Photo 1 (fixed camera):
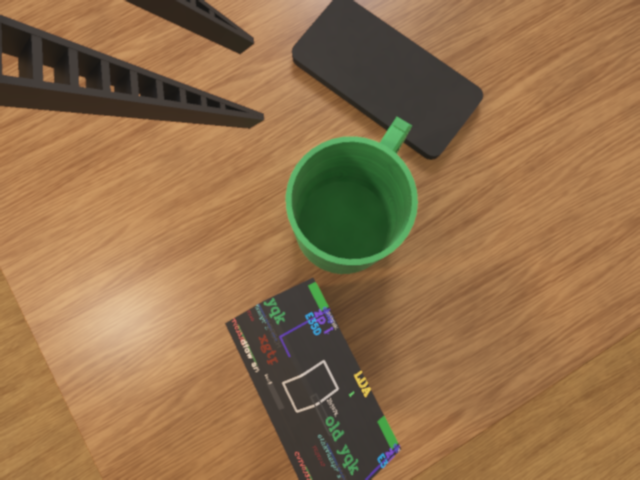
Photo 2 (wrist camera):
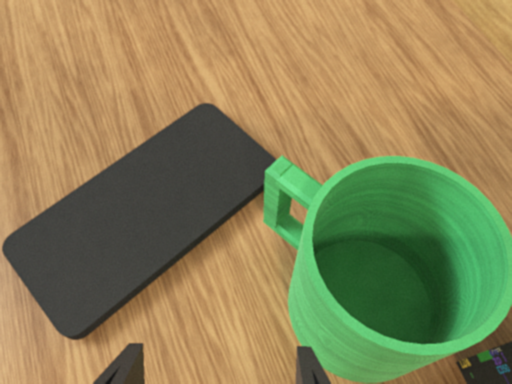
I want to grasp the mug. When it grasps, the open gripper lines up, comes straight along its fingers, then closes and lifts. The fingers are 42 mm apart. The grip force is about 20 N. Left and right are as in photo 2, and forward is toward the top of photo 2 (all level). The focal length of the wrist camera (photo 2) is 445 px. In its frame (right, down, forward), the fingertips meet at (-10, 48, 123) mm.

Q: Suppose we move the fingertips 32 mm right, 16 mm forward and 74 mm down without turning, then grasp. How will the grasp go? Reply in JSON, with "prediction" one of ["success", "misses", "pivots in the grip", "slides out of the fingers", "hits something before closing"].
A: {"prediction": "hits something before closing"}

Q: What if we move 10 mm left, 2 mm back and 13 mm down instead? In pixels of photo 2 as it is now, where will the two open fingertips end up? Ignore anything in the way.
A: (118, 378) and (257, 381)

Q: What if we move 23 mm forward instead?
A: (153, 282) and (292, 284)

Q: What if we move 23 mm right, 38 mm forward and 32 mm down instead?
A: (235, 268) and (345, 270)

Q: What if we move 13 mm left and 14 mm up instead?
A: (81, 356) and (249, 359)

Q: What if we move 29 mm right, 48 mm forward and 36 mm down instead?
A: (250, 248) and (355, 250)

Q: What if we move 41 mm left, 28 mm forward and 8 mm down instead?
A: (31, 275) and (161, 277)

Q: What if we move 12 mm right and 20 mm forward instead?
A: (192, 291) and (333, 294)

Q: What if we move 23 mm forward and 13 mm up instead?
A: (143, 269) and (296, 271)
